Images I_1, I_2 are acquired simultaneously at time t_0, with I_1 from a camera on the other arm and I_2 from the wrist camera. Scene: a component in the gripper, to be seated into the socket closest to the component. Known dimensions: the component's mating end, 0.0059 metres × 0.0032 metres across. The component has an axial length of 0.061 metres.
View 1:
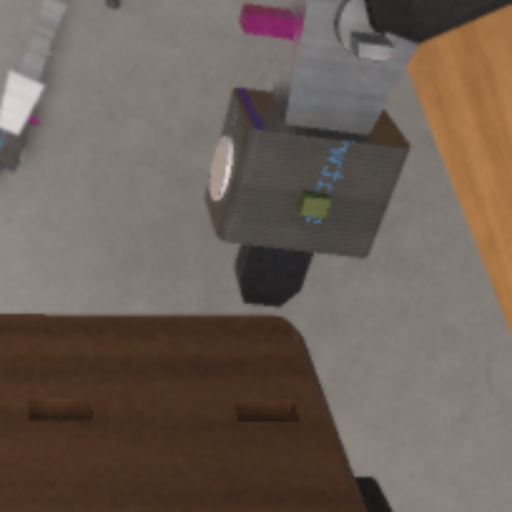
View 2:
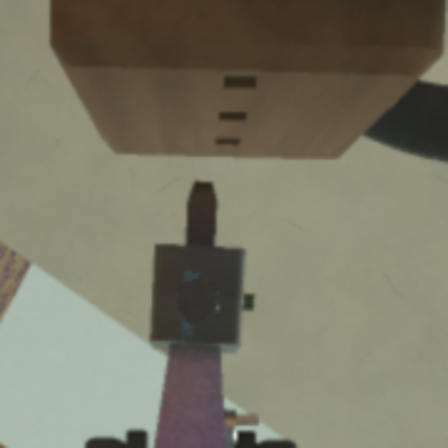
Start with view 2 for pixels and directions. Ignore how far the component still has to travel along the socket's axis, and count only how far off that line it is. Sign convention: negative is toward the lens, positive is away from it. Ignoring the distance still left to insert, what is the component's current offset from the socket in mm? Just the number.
2
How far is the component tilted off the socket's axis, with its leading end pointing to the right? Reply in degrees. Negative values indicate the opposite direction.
1
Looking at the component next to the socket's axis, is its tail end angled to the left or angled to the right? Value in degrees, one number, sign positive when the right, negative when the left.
-1
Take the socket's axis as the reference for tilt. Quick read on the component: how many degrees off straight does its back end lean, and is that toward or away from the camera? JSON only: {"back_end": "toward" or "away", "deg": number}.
{"back_end": "toward", "deg": 7}
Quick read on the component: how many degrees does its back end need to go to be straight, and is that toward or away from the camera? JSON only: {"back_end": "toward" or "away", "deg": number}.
{"back_end": "away", "deg": 7}
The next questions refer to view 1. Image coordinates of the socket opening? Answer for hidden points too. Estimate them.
[265, 410]
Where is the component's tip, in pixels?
[260, 300]
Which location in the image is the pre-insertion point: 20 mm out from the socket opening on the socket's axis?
[305, 227]
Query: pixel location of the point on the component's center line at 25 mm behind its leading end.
[348, 25]
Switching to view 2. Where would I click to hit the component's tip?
[203, 185]
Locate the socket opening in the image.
[240, 82]
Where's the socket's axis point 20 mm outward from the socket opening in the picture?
[235, 274]
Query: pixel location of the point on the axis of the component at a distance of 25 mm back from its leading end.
[191, 414]
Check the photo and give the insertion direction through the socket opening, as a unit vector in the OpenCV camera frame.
[0.02, -0.99, -0.16]
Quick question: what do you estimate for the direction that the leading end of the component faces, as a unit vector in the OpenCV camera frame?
[0.05, -1.00, -0.05]
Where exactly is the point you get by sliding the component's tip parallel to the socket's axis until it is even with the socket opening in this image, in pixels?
[205, 84]
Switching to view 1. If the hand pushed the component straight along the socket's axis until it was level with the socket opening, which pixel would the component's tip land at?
[242, 388]
